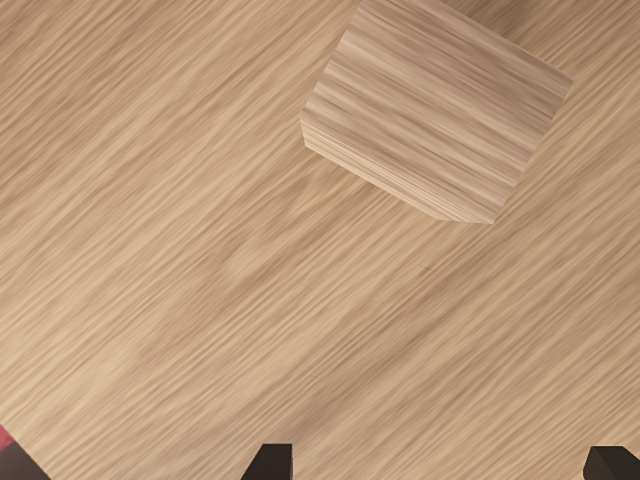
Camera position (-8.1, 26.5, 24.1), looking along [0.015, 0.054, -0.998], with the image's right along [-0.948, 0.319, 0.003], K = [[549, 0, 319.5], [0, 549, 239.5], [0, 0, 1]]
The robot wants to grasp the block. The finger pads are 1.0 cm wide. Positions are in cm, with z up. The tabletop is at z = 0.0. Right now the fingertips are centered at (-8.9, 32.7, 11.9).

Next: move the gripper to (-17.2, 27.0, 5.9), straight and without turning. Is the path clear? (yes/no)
no
